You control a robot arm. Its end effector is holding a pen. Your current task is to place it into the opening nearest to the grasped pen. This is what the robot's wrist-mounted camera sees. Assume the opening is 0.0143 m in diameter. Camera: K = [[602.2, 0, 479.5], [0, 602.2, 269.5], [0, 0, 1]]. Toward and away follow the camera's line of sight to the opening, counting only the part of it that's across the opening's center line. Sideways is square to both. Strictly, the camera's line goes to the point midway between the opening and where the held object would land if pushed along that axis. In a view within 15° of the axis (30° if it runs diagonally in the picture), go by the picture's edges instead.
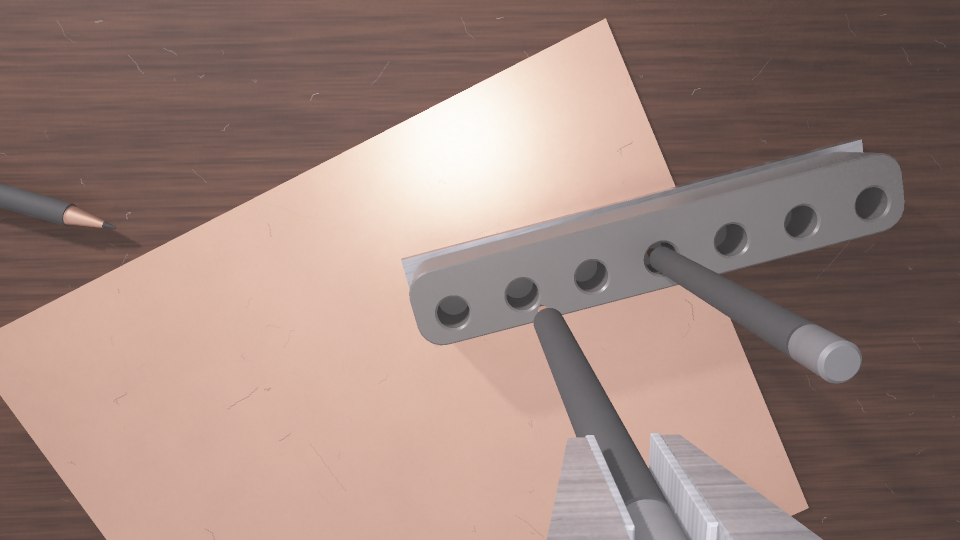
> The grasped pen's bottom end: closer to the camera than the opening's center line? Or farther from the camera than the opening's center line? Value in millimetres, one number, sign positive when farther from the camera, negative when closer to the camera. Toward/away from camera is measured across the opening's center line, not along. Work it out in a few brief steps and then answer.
Leading end at [540, 306], opening at [522, 295]
Gap along the axis ≈ 32.9 mm
Pushed straight in, it lands at [530, 285]
Its miss has a component of 5.7 px closer to the camera
Scale that way ≈ 2.22 px/mm
Offset = 5.7 / 2.22 = 2.6 mm
Answer: -2.6
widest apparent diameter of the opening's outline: 33 px
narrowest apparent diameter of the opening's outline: 31 px
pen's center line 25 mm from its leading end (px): [550, 326]
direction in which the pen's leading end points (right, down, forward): [-0.03, -0.22, 0.97]
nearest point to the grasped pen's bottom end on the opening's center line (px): [532, 317]
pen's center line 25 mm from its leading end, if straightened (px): [551, 326]
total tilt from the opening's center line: 1°
